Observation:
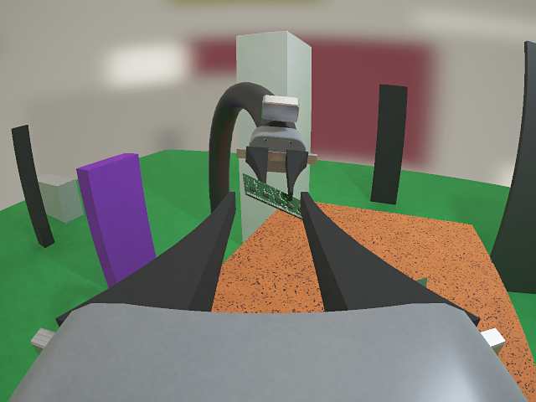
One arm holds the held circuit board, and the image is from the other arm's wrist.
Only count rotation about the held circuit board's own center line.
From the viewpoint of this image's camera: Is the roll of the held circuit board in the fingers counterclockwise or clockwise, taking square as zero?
clockwise
